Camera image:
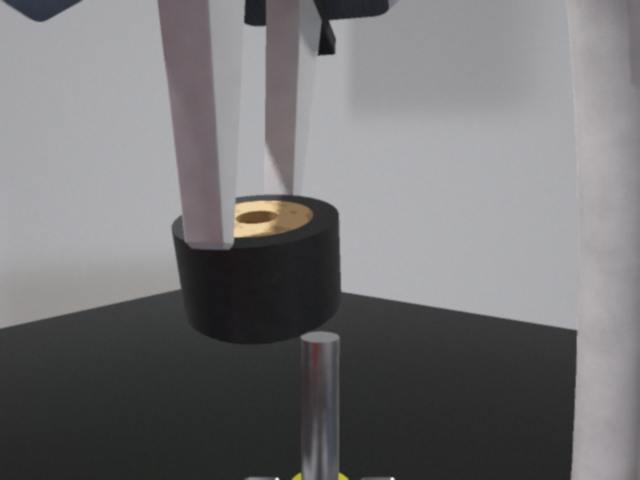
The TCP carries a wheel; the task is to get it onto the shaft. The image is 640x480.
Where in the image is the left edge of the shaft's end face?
x=300, y=337

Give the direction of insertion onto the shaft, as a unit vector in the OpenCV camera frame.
[0.00, 1.00, 0.09]

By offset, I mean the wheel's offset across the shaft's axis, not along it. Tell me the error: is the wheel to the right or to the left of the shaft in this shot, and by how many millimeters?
To the left, 10.8 millimeters

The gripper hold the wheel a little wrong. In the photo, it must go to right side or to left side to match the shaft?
Right side

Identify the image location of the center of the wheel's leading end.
x=264, y=303

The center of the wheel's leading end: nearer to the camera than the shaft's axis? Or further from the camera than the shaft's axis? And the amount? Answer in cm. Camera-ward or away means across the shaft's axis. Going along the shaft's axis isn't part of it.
Further, 0.25 cm

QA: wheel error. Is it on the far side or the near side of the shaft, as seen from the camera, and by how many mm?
Far side, 2.5 mm

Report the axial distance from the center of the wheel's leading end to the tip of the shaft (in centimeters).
0.61 cm

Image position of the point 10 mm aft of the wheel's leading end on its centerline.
x=260, y=257

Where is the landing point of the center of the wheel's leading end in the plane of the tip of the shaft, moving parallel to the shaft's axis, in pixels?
x=264, y=334

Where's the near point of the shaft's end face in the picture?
x=321, y=342

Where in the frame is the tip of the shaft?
x=320, y=336

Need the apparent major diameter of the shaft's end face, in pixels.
38 px

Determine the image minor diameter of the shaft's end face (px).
11 px

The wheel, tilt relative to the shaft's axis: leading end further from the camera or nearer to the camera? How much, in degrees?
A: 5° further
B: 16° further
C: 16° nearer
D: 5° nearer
B

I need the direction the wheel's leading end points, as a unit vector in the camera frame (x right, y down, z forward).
[0.04, 0.93, 0.36]
